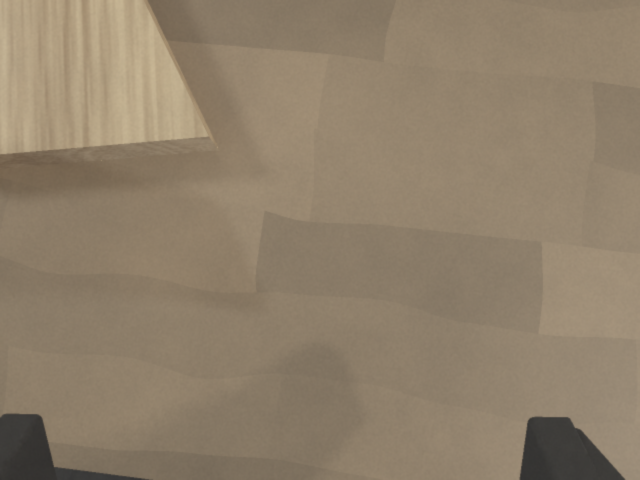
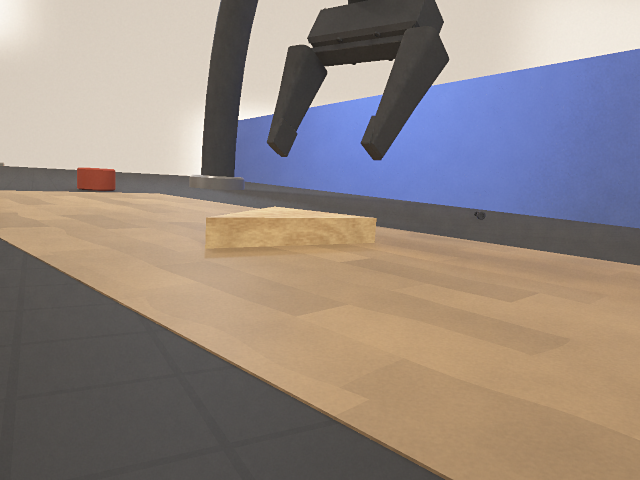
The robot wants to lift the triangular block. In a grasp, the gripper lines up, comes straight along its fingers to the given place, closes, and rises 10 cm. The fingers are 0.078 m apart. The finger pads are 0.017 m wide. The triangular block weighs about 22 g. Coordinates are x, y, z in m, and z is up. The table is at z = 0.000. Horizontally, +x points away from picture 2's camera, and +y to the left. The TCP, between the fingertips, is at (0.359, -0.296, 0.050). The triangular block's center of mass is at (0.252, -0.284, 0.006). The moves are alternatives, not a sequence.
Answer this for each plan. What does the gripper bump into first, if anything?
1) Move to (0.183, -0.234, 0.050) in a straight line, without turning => Nothing
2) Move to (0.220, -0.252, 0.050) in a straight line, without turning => Nothing
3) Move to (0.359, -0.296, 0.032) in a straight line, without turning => Nothing
